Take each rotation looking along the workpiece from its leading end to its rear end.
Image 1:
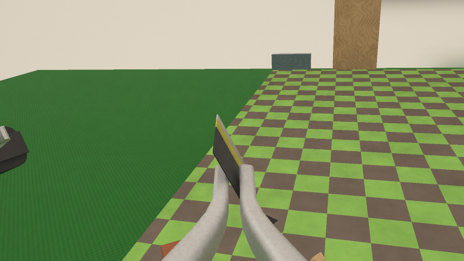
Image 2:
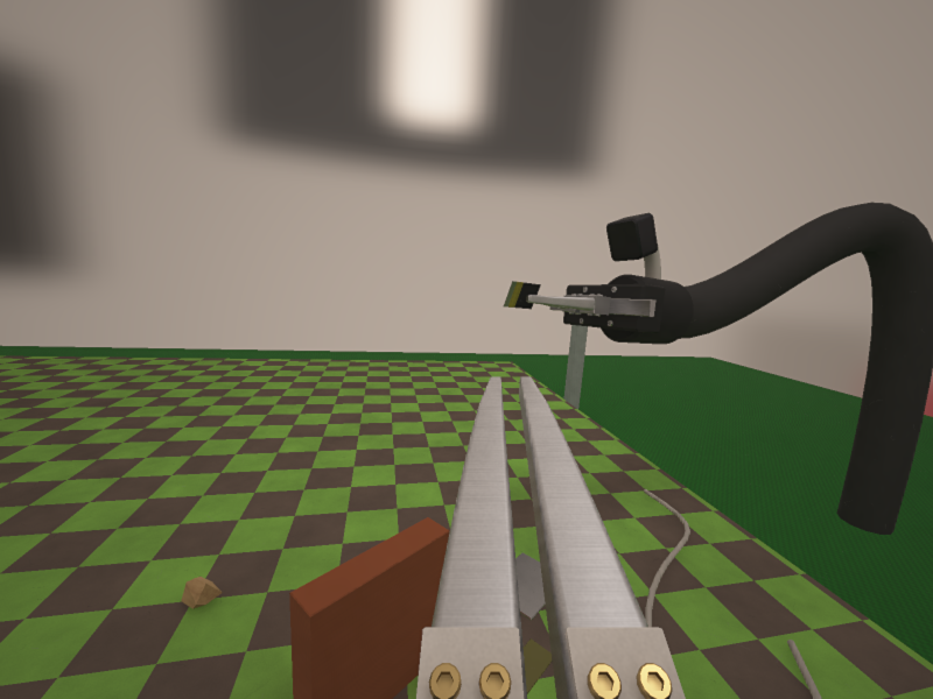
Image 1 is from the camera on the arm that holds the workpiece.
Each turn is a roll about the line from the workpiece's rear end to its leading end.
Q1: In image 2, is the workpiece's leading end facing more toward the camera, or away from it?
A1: toward
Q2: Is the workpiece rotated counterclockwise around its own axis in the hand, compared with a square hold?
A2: no
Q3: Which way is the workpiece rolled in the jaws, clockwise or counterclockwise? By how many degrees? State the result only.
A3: clockwise, 26°
